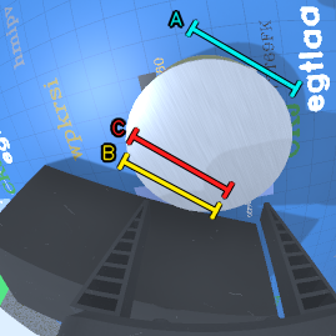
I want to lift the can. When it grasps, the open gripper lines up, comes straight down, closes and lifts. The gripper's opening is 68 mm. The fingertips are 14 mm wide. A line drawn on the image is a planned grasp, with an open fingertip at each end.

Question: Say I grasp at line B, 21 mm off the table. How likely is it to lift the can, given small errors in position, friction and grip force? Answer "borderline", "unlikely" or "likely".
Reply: unlikely
